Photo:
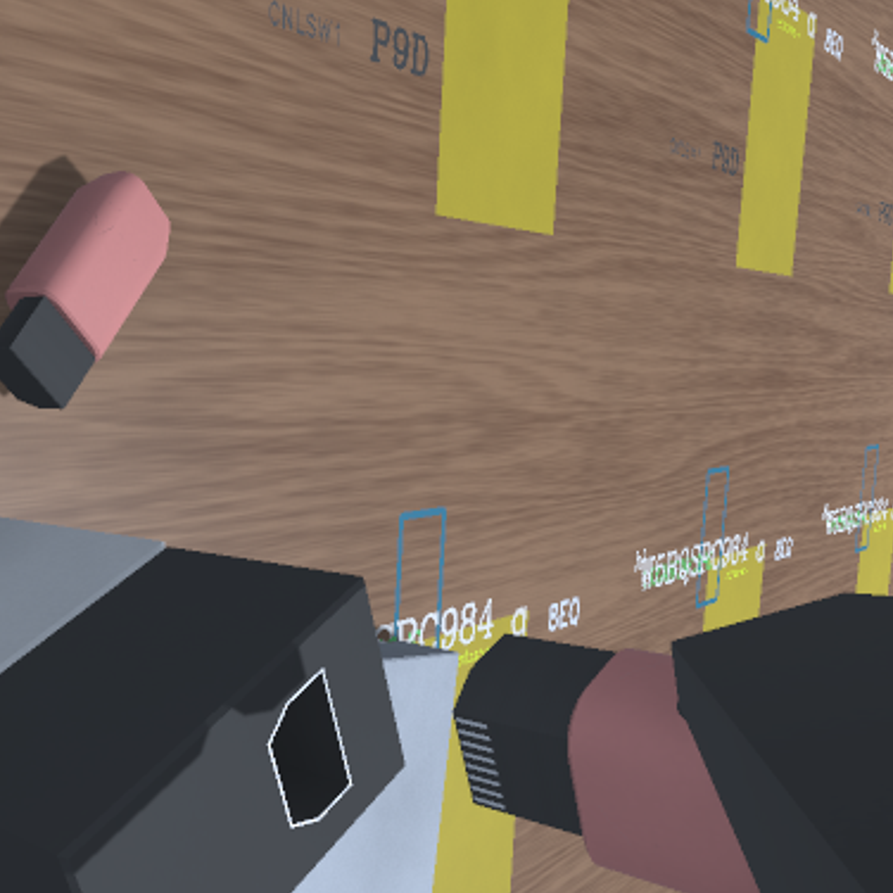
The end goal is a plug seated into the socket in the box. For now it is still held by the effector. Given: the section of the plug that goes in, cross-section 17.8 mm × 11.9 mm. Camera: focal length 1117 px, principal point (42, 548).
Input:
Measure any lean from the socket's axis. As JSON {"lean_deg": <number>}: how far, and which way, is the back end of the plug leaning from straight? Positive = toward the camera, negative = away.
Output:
{"lean_deg": 2}
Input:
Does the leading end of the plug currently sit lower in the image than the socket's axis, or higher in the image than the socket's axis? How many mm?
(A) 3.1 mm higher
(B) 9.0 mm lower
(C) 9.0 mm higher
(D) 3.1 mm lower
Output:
C
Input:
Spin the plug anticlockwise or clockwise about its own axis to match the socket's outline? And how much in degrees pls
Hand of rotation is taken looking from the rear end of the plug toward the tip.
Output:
0 degrees
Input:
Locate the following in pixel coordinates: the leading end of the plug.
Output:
(489, 727)
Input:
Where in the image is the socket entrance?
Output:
(309, 756)
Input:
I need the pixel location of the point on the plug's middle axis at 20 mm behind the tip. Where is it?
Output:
(680, 773)
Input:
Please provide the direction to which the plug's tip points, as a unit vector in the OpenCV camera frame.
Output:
[-0.62, -0.10, 0.78]
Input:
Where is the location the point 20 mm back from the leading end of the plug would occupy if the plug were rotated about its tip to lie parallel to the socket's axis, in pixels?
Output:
(683, 775)
